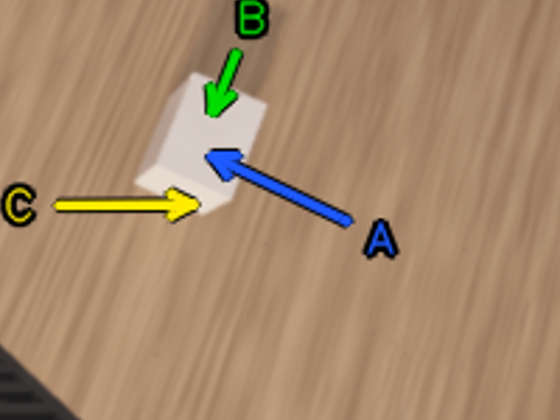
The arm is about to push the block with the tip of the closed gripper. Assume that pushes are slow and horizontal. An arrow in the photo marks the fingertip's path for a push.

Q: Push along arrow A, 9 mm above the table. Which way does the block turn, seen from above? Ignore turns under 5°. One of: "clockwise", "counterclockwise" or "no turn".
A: no turn

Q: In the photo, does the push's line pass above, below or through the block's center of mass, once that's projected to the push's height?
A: Through it

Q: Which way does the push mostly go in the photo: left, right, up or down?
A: left

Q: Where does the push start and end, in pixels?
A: From (347, 221) to (212, 156)
